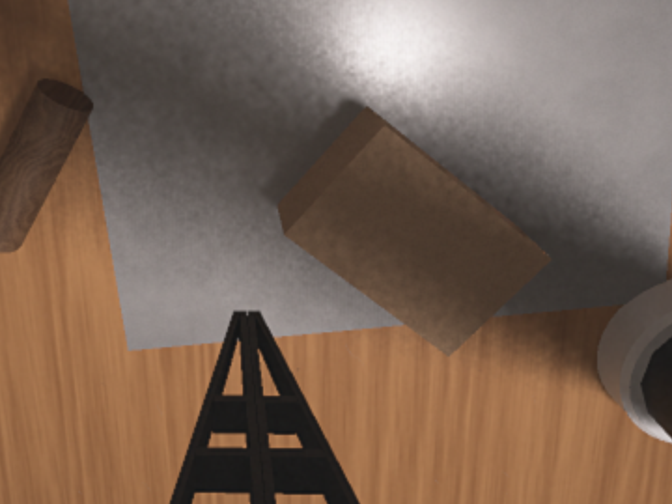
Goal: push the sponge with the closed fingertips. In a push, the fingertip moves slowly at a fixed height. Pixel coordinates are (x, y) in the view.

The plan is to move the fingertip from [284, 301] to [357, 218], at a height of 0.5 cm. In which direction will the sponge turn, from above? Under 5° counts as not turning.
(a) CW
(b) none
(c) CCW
a
